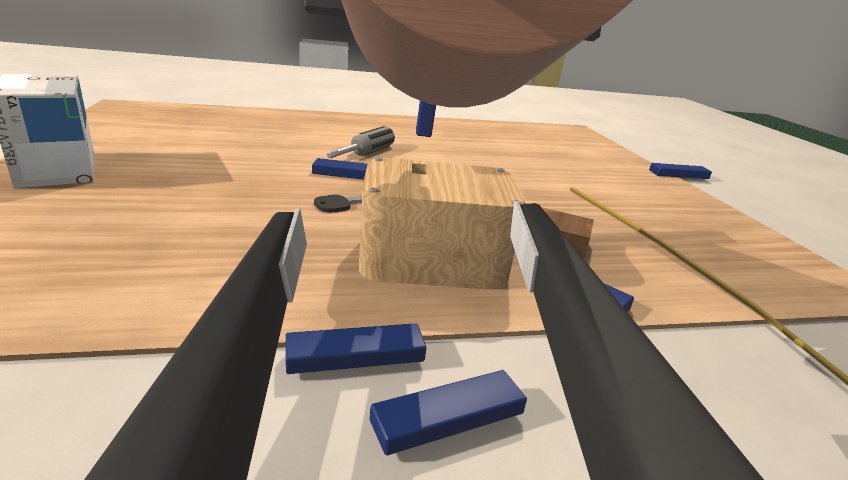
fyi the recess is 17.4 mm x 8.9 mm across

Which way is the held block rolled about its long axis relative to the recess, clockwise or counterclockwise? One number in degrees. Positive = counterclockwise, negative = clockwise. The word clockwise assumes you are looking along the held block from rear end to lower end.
0

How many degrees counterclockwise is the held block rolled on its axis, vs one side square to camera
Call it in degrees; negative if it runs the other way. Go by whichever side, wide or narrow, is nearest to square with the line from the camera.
3

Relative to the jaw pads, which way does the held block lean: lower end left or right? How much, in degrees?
3° left

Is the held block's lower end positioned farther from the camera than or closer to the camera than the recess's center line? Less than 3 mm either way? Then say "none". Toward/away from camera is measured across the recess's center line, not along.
none

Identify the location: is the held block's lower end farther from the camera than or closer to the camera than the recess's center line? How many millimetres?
2 mm farther

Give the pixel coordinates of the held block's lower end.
(423, 133)

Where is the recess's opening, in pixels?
(419, 168)

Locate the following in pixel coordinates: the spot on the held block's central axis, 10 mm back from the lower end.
(426, 114)

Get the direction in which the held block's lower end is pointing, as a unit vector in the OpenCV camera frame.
[-0.14, 0.90, 0.40]

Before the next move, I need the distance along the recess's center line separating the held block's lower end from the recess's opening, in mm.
19

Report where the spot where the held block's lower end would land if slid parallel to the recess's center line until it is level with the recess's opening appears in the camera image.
(419, 167)

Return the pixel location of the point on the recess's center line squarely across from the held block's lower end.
(423, 134)

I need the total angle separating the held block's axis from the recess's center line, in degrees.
4
